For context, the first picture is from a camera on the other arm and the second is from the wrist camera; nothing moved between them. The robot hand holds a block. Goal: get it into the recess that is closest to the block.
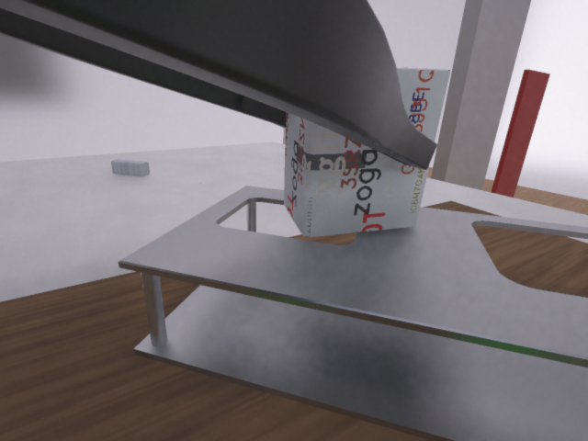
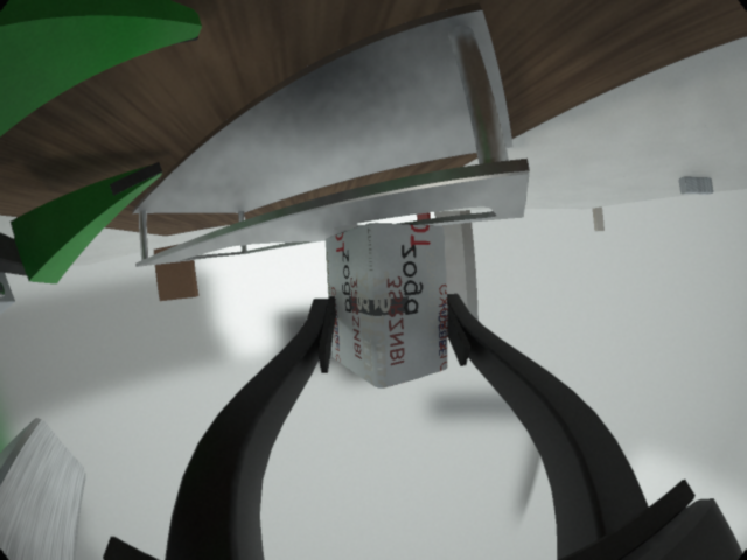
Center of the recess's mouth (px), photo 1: [292, 217]
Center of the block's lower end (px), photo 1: [346, 213]
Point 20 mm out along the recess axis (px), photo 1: [294, 168]
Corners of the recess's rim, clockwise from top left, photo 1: [210, 224], [251, 196], [363, 210], [352, 247]
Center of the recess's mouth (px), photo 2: [419, 220]
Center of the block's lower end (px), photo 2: [378, 232]
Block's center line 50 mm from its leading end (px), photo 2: [384, 353]
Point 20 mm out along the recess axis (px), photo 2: [424, 277]
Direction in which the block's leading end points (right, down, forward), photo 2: [-0.05, -1.00, -0.04]
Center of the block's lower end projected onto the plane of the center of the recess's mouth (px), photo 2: [378, 228]
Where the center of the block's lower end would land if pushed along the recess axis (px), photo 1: [346, 218]
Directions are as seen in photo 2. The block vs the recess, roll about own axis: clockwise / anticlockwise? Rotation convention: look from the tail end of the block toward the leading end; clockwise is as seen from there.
Anticlockwise
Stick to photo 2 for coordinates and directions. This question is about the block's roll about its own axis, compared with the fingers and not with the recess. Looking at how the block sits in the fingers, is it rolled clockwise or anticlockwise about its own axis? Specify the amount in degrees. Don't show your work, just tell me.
Clockwise, 27°
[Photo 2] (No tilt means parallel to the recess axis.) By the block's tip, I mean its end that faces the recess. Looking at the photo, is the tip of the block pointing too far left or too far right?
It's pointing too far right.
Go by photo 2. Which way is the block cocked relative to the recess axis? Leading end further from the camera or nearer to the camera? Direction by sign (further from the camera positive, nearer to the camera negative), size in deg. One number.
4
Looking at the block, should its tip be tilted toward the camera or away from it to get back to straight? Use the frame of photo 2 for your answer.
toward
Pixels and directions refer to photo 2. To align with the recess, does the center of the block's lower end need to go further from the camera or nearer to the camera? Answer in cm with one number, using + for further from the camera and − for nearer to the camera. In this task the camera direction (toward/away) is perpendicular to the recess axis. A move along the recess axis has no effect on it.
-1.5
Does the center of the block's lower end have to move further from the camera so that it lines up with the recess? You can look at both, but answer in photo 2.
No
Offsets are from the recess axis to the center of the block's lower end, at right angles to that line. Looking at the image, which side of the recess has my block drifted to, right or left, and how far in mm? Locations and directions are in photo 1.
Right, 21 mm
